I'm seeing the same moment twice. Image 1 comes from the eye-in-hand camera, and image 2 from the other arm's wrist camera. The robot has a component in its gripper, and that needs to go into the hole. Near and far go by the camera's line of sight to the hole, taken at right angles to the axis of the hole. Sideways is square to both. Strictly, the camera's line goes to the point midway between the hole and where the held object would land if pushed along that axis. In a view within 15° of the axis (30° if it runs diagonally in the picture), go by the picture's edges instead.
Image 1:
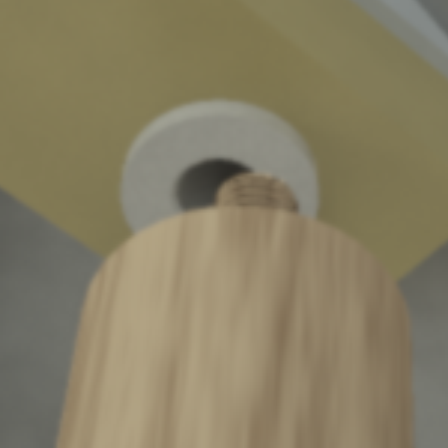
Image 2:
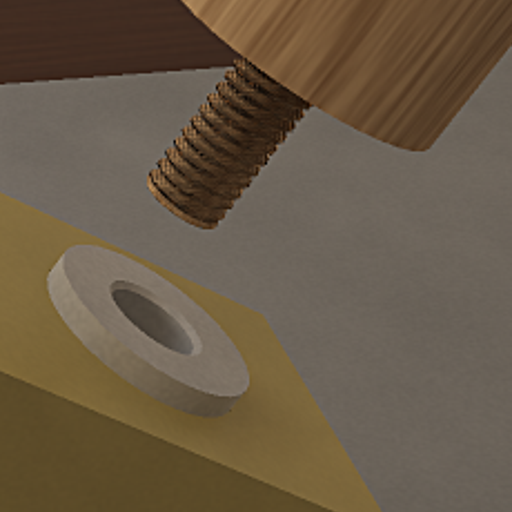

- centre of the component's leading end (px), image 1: [256, 205]
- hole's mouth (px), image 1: [219, 197]
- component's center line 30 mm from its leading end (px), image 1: [241, 397]
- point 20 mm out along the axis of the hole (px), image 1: [212, 306]
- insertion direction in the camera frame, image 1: [0.00, -0.47, 0.89]
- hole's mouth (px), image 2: [155, 317]
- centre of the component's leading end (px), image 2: [180, 203]
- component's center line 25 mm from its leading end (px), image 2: [315, 28]
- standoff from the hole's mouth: 1.1 cm
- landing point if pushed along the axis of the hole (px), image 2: [127, 271]
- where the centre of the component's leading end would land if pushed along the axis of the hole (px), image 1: [257, 151]
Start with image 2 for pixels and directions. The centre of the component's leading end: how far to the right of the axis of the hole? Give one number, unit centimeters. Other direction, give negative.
-0.6
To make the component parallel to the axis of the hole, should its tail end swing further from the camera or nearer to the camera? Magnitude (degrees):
further, 1.7°
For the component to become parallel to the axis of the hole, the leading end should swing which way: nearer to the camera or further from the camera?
nearer
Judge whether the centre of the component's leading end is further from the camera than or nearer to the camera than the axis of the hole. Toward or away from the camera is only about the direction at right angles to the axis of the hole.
further
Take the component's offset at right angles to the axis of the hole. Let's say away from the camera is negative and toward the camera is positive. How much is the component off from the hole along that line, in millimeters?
-6 mm
